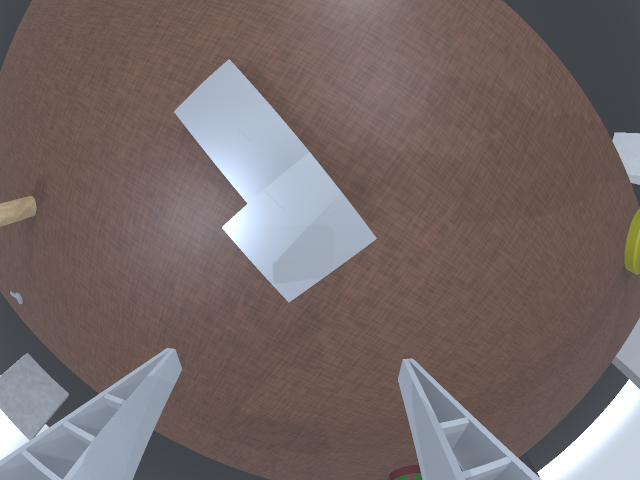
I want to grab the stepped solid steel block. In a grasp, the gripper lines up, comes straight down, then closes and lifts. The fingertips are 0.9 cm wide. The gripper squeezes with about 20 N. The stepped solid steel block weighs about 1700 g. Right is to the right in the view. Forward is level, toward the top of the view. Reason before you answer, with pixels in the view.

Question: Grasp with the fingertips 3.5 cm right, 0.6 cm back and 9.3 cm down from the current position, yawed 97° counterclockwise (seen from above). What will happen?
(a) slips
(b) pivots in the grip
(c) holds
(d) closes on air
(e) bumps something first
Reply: Open fingertips: [358, 214] and [364, 316]
Their height above the table: 2.4 cm
Way in: a finger hits the stepped solid steel block at [368, 227].
Answer: e
